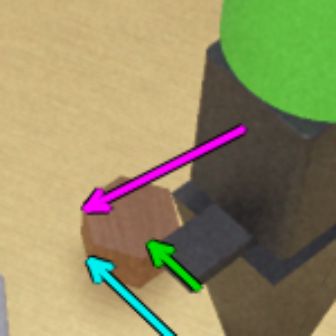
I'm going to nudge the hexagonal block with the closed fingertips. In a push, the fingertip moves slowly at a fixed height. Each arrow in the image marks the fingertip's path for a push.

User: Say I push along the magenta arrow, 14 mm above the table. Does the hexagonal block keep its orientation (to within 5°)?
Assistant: No
